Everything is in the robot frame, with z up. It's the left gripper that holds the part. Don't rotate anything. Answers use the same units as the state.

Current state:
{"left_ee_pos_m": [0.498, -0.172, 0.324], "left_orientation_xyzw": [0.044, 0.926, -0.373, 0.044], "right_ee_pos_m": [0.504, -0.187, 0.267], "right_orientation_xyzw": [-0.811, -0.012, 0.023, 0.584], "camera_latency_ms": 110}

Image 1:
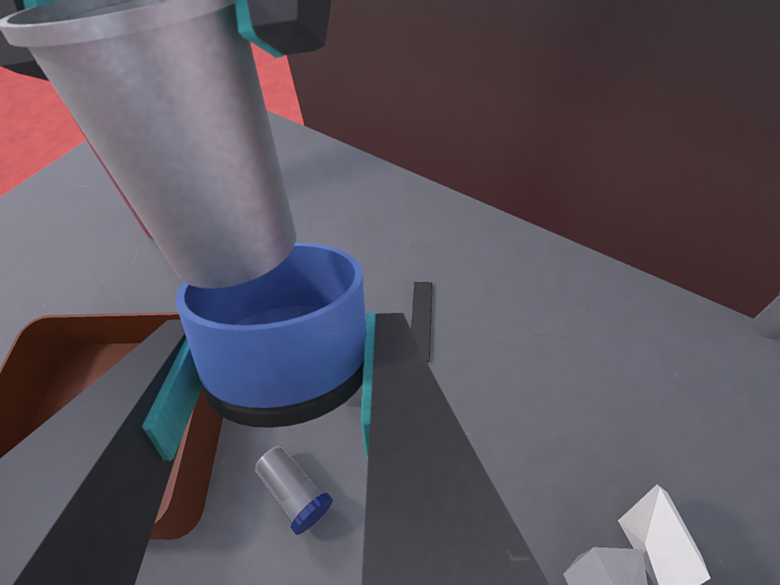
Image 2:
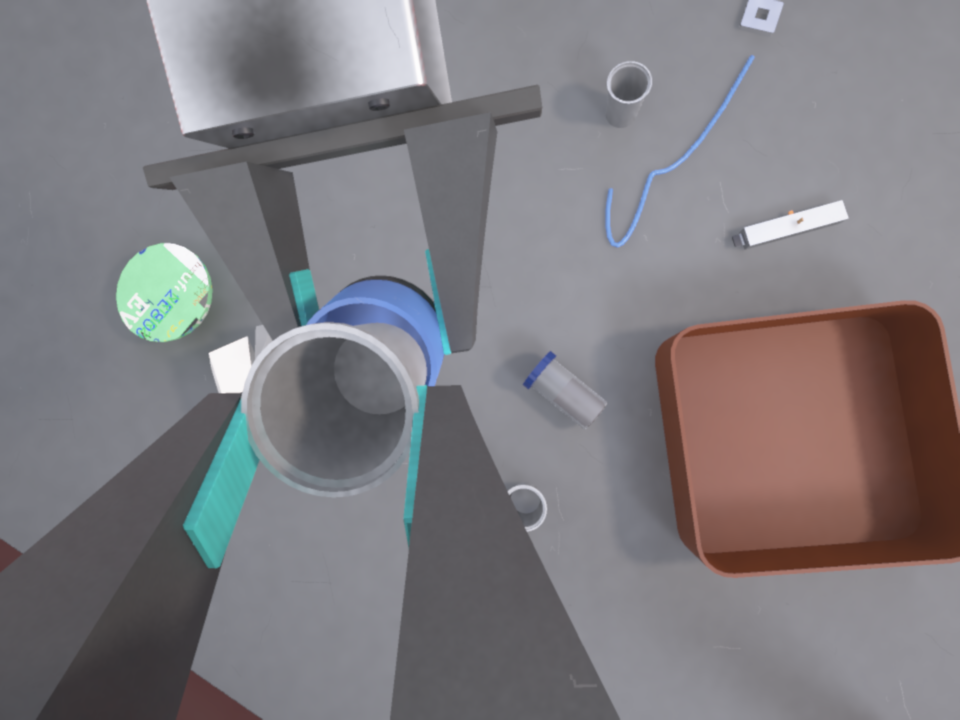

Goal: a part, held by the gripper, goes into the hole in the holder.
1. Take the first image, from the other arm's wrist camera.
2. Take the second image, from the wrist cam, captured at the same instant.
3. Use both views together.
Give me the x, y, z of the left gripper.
[0.498, -0.172, 0.324]

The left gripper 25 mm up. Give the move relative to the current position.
[0.000, 0.000, 0.025]
